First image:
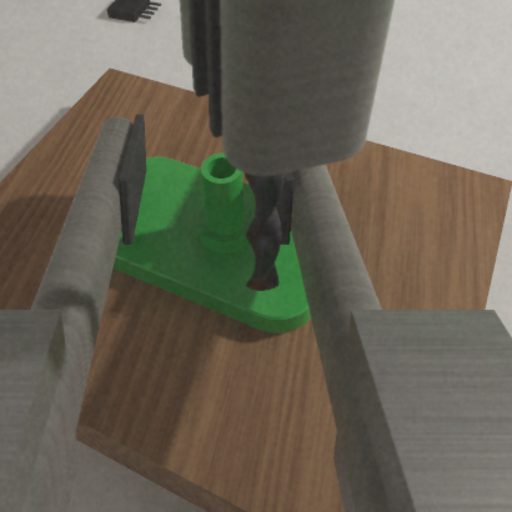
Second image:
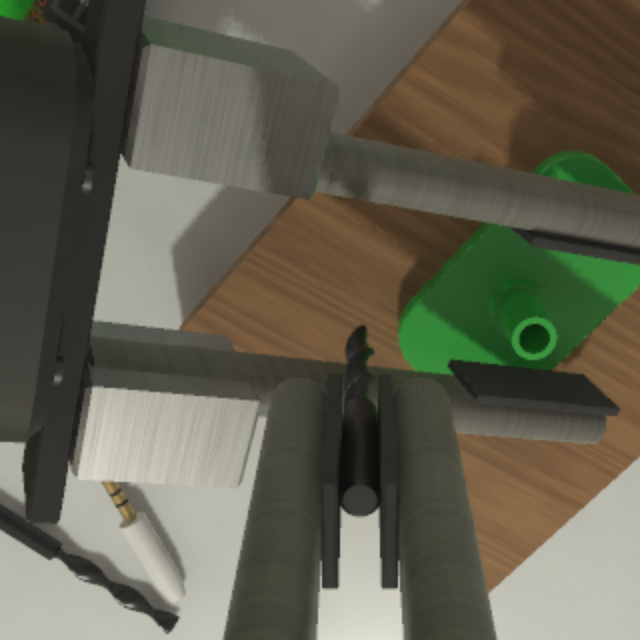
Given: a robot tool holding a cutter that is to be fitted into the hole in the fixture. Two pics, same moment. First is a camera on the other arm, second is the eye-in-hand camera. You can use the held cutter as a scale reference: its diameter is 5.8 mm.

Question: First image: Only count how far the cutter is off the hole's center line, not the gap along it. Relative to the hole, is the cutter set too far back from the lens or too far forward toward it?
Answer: Too far forward toward the lens, 35.7 mm.

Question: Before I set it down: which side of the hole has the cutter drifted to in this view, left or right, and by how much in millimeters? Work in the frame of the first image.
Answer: Right, 7.2 millimeters

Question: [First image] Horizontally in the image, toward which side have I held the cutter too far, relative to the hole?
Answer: The right.

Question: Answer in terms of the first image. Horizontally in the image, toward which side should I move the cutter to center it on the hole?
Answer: The left.
